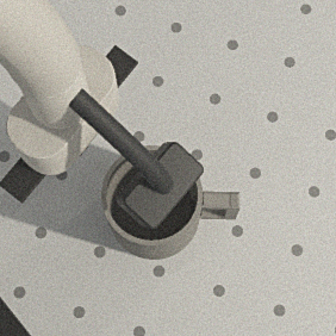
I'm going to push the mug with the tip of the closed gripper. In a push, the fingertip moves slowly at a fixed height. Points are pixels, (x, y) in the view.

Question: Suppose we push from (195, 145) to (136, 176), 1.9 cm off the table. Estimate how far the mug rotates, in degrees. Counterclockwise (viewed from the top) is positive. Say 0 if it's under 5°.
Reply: 44
